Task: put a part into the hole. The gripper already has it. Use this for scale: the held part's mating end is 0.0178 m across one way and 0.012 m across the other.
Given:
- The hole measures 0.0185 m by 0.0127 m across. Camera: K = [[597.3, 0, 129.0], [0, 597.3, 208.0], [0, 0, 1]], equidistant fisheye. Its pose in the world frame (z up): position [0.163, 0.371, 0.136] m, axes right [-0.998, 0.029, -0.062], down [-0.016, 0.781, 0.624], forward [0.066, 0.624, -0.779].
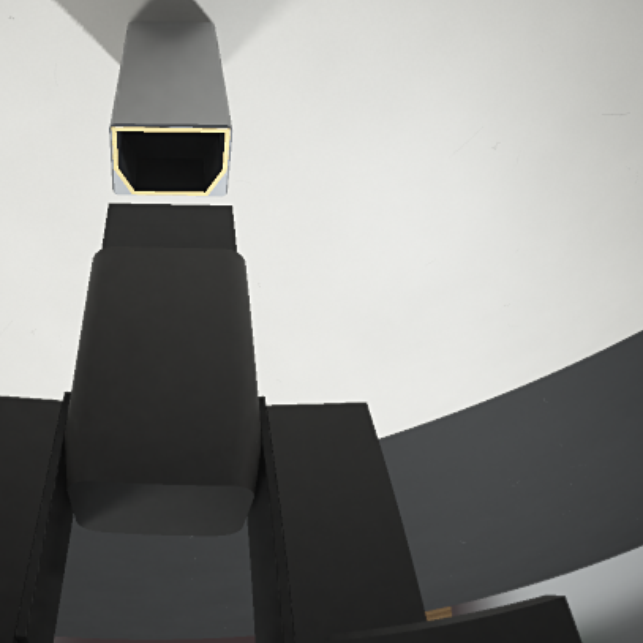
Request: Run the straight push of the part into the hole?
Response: Yes. It's lined up and straight, so slide it straight in.
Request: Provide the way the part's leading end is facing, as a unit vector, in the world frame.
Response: [-0.01, 0.00, -1.00]
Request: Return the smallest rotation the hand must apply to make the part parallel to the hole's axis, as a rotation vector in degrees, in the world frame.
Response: [0, 0, 0]
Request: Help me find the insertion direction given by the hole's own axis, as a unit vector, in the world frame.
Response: [0.00, 0.00, -1.00]
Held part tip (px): [169, 234]
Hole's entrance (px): [170, 162]
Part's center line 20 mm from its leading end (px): [166, 339]
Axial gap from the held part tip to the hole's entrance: 0.0191 m
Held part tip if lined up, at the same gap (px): [169, 234]
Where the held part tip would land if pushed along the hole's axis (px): [170, 162]
